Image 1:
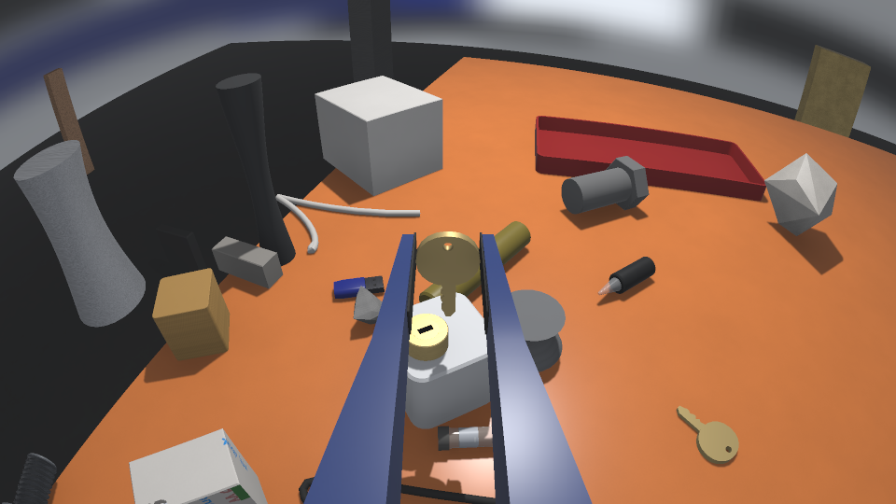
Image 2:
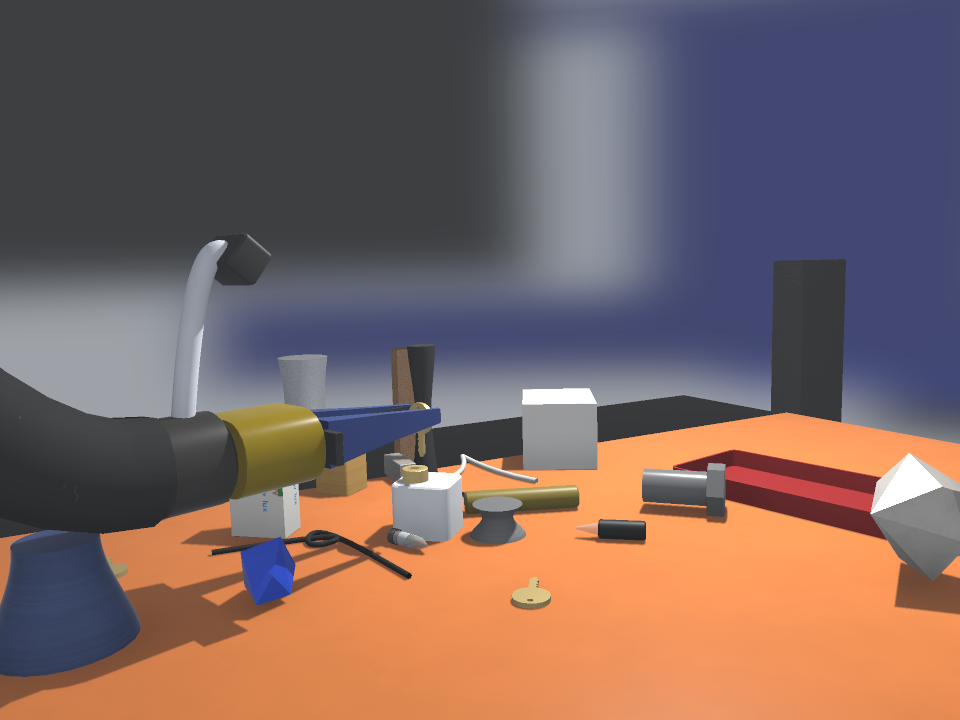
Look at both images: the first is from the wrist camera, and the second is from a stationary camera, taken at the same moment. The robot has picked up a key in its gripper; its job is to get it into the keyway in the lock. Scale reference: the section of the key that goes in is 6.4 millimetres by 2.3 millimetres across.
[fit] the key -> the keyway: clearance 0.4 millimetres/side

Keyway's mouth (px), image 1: [425, 329]
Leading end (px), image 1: [448, 314]
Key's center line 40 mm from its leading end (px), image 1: [448, 241]
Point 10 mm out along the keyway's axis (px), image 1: [424, 314]
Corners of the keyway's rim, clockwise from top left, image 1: [417, 329], [431, 324], [434, 328], [419, 334]
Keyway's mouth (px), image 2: [415, 468]
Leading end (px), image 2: [421, 456]
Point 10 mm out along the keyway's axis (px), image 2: [414, 455]
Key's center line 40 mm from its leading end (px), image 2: [420, 407]
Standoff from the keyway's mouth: 11.4 mm
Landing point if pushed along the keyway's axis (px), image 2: [422, 470]
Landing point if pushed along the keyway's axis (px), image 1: [448, 331]
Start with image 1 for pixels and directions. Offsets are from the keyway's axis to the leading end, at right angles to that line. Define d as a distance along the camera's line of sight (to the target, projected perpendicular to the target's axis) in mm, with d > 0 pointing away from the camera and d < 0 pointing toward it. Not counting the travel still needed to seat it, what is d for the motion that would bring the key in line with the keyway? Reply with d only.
1.9
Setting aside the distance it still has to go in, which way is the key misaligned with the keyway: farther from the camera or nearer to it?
Nearer
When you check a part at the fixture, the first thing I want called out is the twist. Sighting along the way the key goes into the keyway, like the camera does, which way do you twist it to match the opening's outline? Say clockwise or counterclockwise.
counterclockwise
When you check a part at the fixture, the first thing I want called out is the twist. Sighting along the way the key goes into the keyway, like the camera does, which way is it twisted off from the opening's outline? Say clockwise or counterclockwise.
clockwise
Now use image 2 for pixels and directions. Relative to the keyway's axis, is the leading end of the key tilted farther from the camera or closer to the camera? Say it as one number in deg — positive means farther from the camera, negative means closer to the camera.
0
